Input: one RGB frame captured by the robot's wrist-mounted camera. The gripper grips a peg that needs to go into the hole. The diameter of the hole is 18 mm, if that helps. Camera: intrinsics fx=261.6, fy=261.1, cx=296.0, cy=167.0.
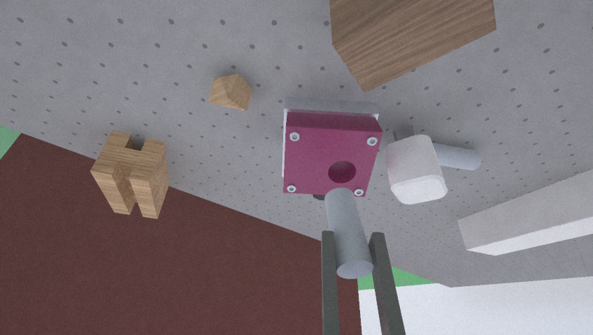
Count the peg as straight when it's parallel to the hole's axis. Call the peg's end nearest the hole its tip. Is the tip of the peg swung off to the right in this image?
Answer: No.

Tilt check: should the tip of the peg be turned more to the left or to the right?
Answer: right

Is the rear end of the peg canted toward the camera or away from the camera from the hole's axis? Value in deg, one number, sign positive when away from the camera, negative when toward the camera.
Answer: 6.3

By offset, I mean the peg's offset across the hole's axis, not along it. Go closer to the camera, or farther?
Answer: Farther.

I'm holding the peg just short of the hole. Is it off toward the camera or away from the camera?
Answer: It's off toward the camera.
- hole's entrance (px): [342, 172]
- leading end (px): [339, 197]
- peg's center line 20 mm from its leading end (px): [345, 228]
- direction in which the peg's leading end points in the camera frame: [-0.04, -0.66, 0.75]
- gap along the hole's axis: 26.7 mm
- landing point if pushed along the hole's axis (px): [334, 169]
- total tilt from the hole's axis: 6.6 degrees
